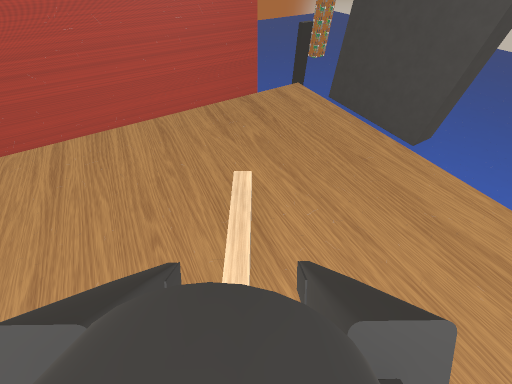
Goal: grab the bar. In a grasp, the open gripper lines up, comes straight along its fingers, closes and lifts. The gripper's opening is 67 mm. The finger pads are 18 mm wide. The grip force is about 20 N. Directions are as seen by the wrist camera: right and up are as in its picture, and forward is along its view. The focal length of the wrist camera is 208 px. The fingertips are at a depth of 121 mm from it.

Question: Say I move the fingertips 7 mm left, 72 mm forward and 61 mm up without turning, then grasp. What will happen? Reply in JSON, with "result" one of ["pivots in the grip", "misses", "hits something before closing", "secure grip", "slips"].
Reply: {"result": "misses"}
